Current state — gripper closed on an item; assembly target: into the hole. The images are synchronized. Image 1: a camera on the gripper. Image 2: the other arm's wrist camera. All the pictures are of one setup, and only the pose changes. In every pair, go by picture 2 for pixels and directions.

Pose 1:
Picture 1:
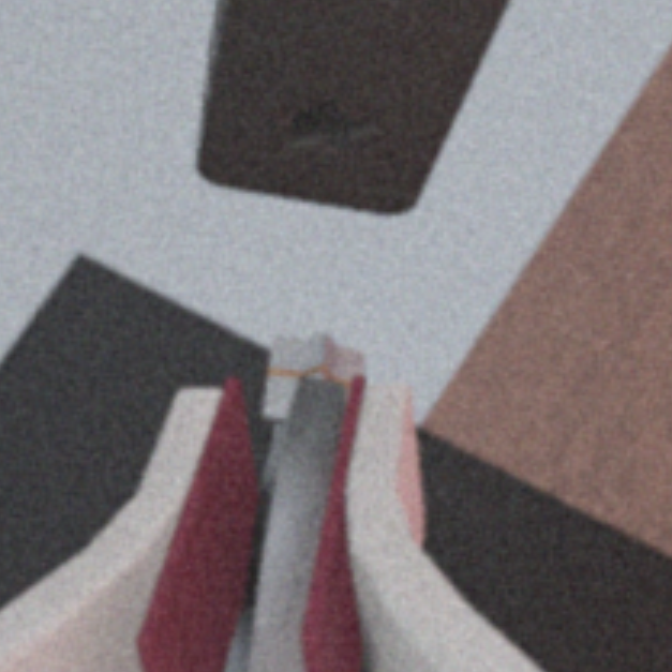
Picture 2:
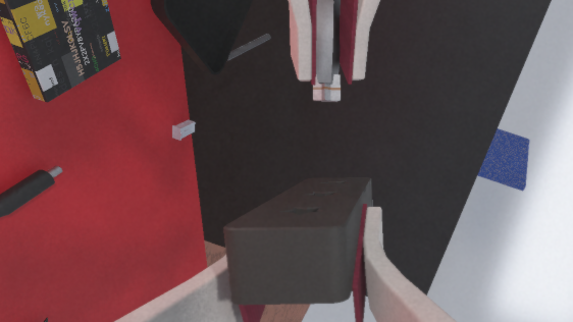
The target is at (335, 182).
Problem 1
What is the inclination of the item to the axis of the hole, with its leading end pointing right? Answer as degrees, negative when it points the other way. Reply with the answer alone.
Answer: -2
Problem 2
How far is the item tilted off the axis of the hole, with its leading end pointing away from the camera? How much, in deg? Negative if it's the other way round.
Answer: -2
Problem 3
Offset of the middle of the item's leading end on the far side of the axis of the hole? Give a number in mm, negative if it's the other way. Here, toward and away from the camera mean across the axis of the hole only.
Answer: -4

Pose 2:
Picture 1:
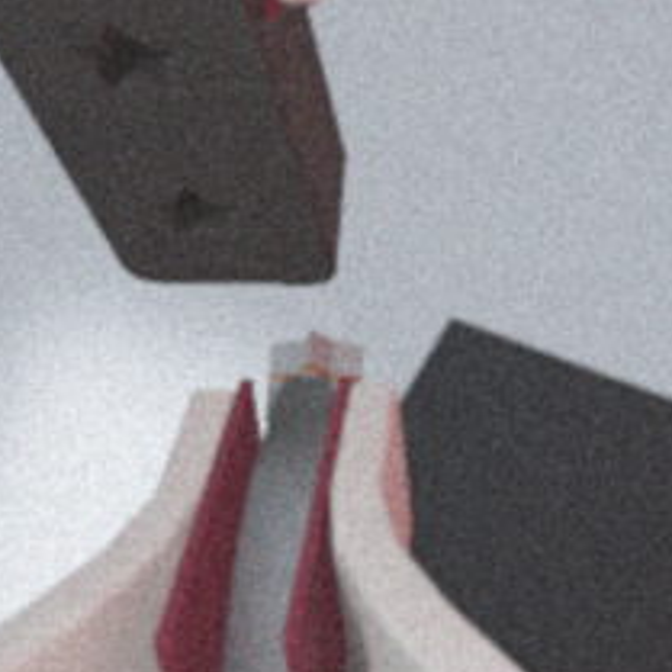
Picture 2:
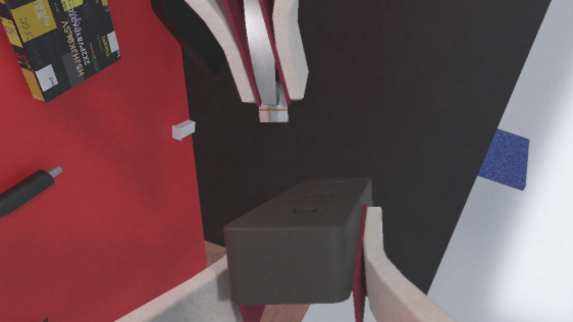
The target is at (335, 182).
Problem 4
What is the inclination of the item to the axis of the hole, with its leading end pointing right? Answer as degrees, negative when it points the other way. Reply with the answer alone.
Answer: 0
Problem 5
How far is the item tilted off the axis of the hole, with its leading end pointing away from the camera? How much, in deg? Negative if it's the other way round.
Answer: 0
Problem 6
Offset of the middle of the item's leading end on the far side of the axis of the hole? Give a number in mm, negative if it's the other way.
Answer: -7

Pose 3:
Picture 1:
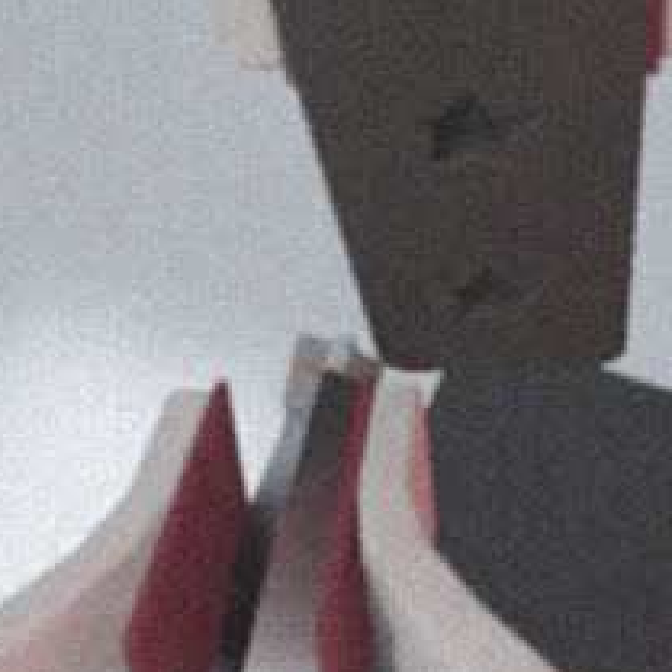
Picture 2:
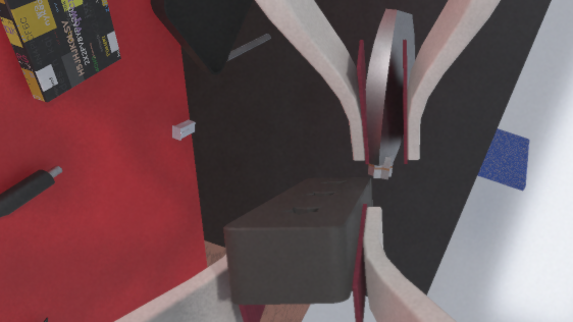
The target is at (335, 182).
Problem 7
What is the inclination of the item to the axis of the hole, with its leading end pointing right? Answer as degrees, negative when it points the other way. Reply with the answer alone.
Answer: -8
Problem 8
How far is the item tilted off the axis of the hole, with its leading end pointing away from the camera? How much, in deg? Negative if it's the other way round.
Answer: 9
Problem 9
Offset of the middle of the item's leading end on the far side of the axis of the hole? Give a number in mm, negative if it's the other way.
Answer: 7

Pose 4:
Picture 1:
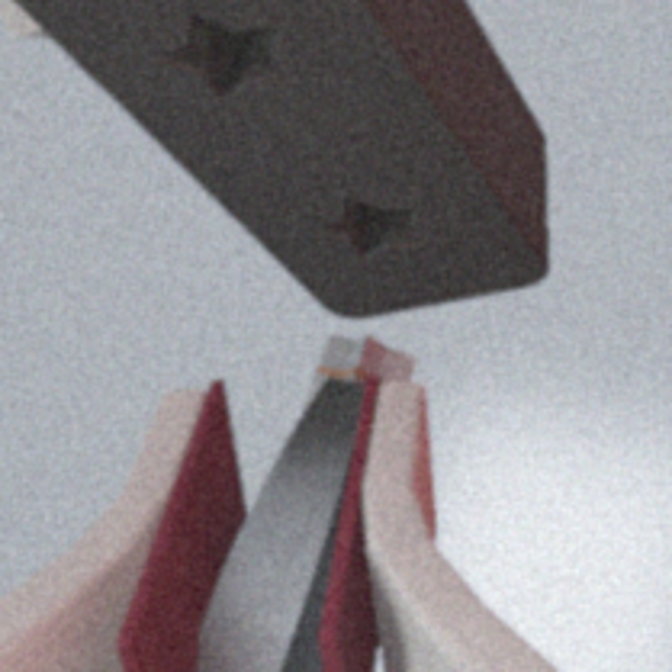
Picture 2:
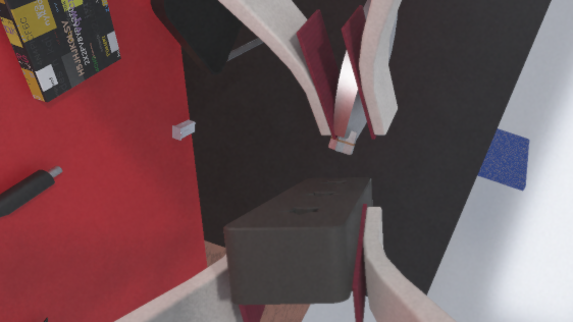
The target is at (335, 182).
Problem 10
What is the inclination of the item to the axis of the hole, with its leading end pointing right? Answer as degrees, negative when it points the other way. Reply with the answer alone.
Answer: -19
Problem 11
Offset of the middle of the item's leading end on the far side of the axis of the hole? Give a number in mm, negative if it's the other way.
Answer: 4

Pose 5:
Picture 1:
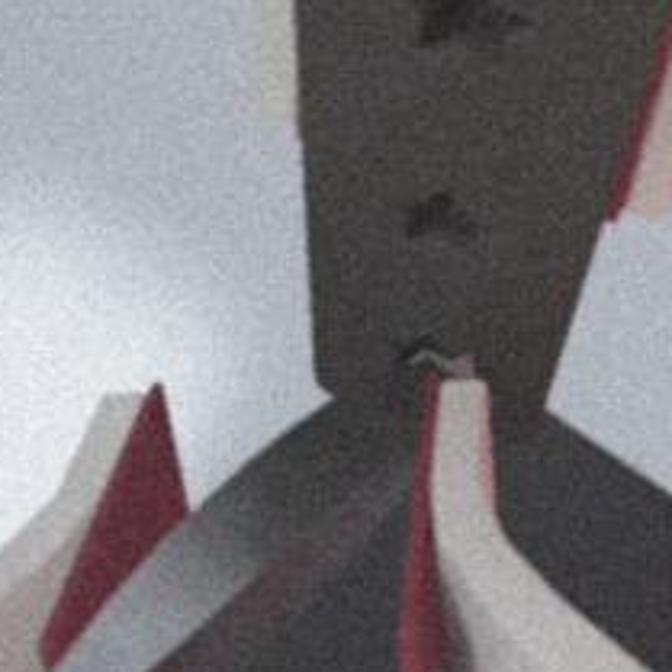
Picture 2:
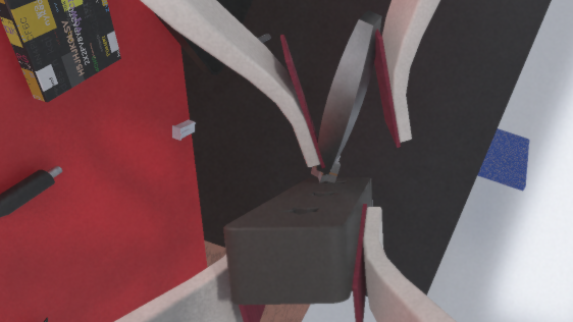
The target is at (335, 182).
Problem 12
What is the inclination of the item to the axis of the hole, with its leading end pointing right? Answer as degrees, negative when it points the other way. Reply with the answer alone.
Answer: -16
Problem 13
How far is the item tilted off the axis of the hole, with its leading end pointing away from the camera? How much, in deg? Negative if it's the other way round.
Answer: 31
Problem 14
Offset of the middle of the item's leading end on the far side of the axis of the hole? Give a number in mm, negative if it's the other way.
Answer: -1

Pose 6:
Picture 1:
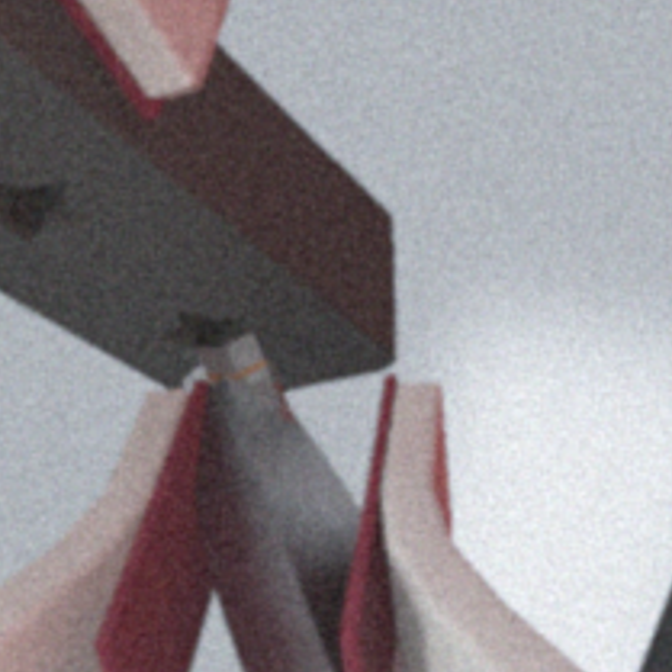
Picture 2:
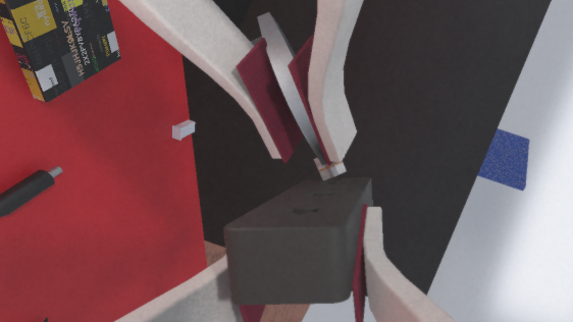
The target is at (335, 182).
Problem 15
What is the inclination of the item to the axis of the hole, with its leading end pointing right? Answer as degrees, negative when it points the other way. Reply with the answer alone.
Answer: 21
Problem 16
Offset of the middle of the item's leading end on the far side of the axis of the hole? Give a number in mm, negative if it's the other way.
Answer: 2
